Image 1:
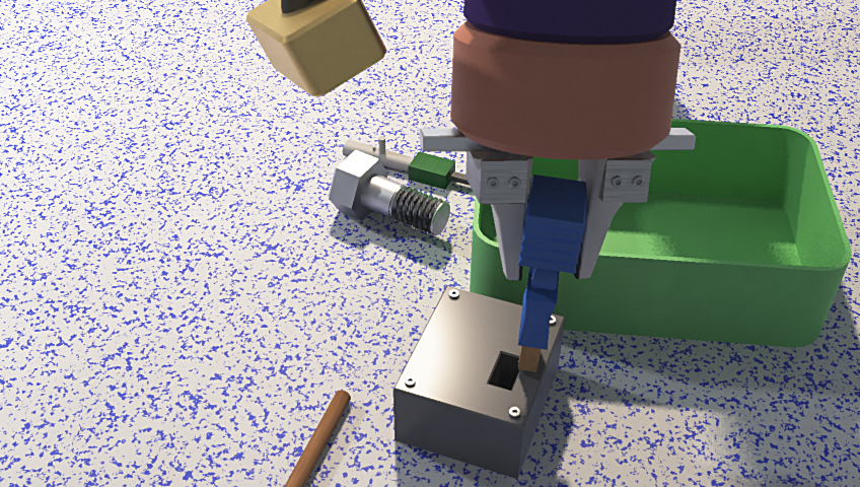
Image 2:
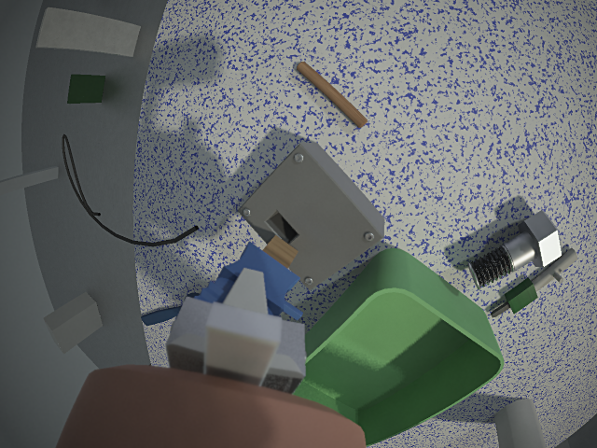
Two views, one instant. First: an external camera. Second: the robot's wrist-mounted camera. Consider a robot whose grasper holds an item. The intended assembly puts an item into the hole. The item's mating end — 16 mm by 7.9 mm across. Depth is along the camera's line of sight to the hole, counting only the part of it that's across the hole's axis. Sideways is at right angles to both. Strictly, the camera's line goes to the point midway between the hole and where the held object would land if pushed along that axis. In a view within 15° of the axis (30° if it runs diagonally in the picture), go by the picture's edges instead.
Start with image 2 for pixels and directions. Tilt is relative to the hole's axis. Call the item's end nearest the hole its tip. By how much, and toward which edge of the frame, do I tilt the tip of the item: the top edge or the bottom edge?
4° toward the bottom edge

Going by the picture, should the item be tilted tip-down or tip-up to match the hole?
tip-down

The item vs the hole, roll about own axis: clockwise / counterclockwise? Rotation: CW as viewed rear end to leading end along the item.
Counterclockwise

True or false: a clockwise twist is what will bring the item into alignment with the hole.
True

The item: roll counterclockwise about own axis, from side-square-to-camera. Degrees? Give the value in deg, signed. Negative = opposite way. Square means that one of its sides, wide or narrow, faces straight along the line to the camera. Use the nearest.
1

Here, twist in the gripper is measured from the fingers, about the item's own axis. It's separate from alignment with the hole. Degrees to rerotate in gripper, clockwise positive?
-15°

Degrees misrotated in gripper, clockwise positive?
+15°
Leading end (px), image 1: (528, 358)
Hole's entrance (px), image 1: (506, 370)
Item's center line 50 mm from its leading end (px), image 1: (544, 269)
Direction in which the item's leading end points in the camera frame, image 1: [-0.07, 0.77, 0.63]
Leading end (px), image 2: (284, 247)
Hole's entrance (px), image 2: (281, 228)
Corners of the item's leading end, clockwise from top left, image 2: (276, 235), (297, 250), (291, 259), (270, 244)
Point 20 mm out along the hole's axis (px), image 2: (266, 240)
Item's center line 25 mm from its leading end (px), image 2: (267, 270)
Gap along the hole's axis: 0.8 mm
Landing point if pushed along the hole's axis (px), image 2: (284, 247)
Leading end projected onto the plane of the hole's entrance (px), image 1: (528, 359)

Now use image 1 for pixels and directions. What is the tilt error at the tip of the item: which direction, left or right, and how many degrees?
Left, 3°

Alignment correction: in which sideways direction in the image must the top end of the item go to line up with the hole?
Left
